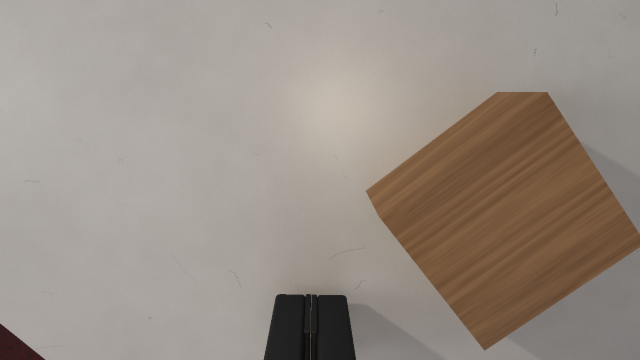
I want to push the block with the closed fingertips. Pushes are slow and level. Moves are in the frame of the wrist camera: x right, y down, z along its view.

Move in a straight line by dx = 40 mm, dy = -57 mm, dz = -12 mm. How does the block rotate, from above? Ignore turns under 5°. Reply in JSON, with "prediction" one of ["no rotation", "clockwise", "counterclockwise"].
{"prediction": "clockwise"}

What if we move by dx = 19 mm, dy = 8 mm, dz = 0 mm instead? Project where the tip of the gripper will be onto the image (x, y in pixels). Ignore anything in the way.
(364, 345)
